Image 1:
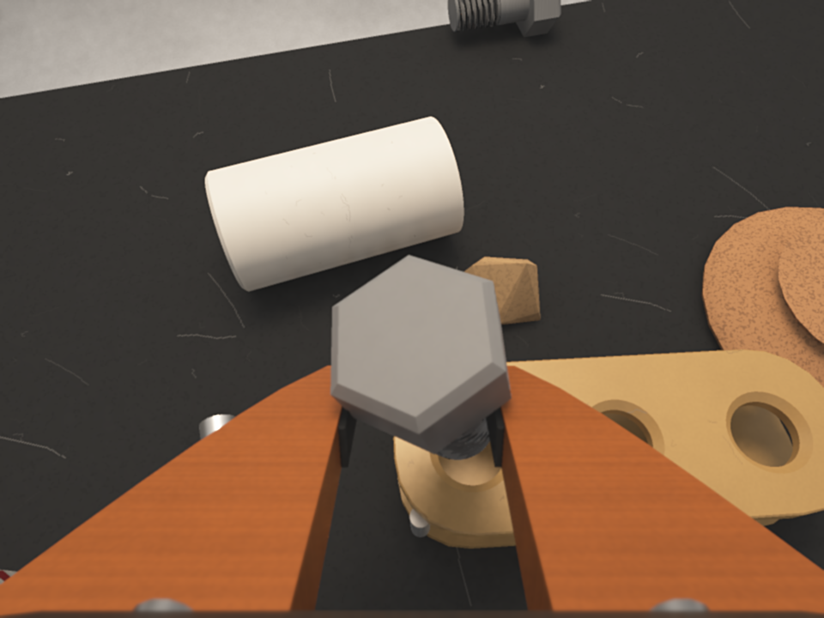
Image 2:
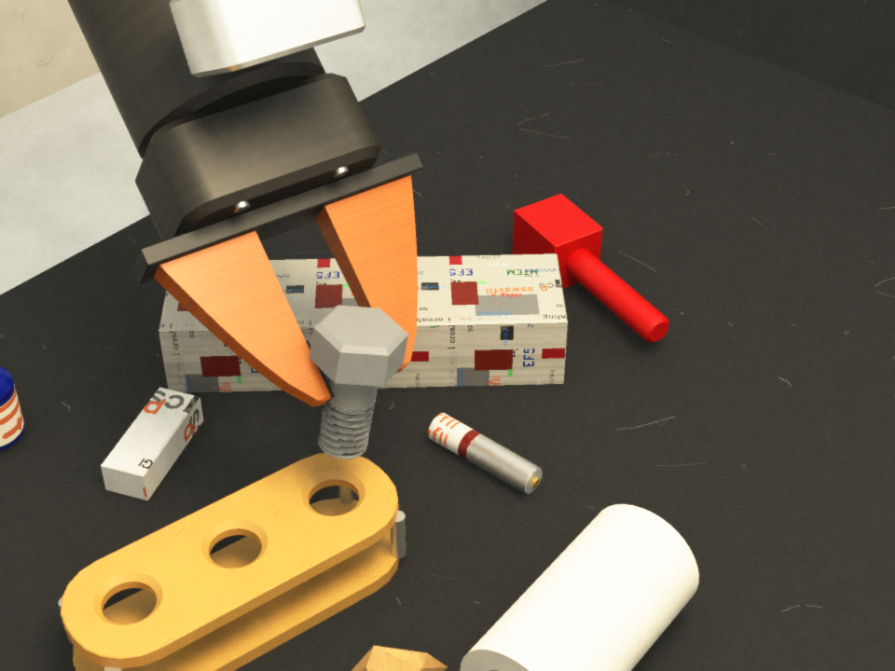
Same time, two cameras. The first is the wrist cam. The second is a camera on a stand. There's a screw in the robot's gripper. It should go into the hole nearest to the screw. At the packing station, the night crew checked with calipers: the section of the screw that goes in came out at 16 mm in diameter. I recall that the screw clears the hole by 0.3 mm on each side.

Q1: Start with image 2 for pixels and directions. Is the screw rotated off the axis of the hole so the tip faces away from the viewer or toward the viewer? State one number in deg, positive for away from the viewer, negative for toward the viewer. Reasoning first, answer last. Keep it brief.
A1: If it were straight, the screw would be seen about 46° from end-on
It's seen about 53° from end-on
Its tail end leans 53 - 46 = 7° away from the viewer, so its tip points toward the viewer
Answer: -7
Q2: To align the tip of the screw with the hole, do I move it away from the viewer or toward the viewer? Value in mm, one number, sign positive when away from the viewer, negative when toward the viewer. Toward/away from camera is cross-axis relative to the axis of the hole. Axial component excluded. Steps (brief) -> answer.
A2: Image 2: tip at (342, 444), hole at (333, 493)
Image 1: tip at (458, 423), hole at (471, 448)
Let g be the gap along the axis, d the offset away from image 2's camera, and s the offset to the right in image 2
s ≈ 3.9 mm
In image 2 it looks 14.8 mm out along the axis: 0.7 g + 0.71 d = 14.8
In image 1 it looks 4.0 mm out along the axis: 0.27 g - 0.95 d + 0.14 s = 4.0
Solving: g = 19.3 mm, d = 1.8 mm
Answer: -1.8
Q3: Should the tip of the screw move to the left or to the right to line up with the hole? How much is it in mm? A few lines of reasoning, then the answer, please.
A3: Tip at (342, 444), hole at (333, 493)
Gap along the axis ≈ 19.2 mm
Pushed straight in, it lands at (345, 487)
Its miss has a component of 12.1 px to the right
Scale that way ≈ 3.11 px/mm
Offset = 12.1 / 3.11 = 3.9 mm
Answer: left, 3.9 mm
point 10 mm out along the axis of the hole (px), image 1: (475, 436)
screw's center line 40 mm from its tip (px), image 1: (417, 345)
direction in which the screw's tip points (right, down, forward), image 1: [0.21, 0.46, 0.86]
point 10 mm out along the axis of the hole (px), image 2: (331, 470)
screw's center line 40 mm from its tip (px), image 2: (359, 339)
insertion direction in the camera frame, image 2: [0.00, 0.77, 0.63]
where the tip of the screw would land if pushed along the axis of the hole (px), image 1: (453, 448)
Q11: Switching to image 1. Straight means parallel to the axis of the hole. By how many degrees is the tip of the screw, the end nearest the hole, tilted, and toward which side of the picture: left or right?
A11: 11° to the right
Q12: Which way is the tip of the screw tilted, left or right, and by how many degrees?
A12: Right, 11 degrees
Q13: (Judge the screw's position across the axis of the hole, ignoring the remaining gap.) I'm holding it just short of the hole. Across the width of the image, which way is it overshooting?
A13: To the left.
